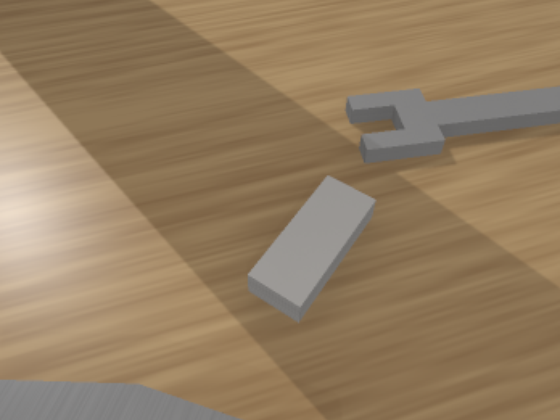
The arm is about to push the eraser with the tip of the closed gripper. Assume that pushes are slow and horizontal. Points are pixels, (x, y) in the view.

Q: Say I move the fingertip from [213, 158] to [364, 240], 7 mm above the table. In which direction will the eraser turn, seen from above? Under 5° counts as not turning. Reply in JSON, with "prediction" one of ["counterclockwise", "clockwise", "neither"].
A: {"prediction": "clockwise"}
